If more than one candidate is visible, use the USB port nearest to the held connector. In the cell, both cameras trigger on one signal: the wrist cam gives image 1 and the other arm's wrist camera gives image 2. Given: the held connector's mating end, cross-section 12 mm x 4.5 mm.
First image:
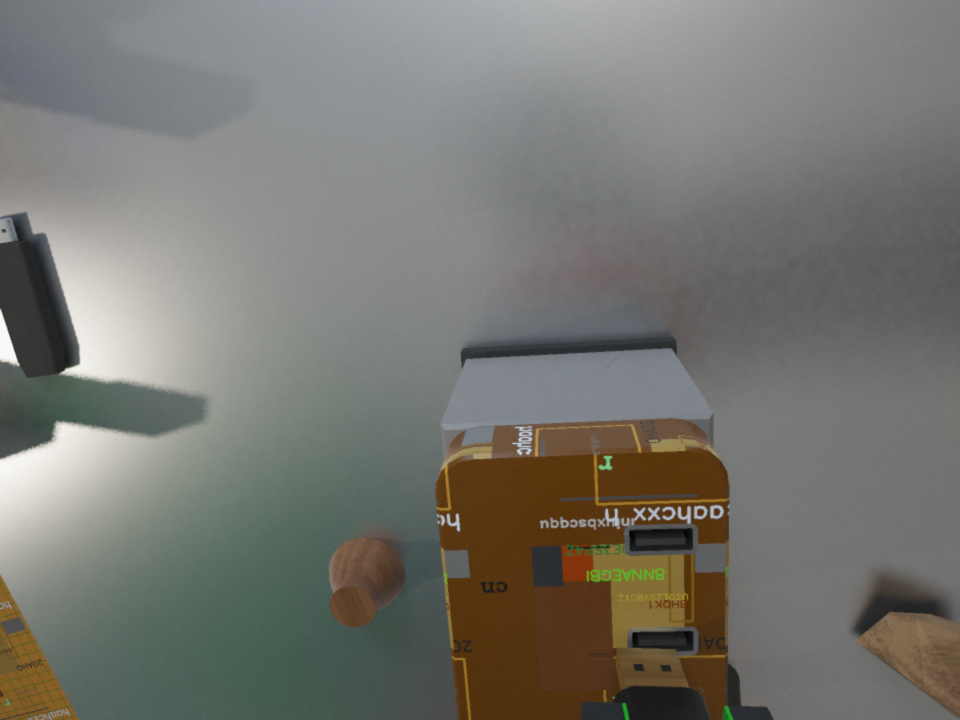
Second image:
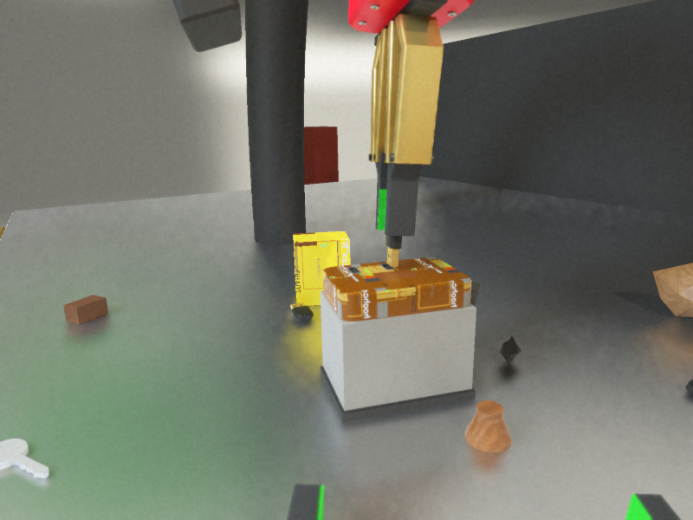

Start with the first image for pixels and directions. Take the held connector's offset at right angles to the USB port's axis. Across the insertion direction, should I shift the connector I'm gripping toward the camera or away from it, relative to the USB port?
I should shift it toward the camera.
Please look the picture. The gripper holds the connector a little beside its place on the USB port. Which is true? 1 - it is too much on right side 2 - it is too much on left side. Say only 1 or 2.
2
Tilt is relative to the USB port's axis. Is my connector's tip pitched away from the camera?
No.
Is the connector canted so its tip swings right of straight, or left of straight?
Left
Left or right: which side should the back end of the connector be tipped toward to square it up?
Left
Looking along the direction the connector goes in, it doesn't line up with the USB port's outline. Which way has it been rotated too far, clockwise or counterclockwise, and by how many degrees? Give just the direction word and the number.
clockwise 5.8
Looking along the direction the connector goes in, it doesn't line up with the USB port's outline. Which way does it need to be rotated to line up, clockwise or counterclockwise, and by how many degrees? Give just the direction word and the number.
counterclockwise 5.8
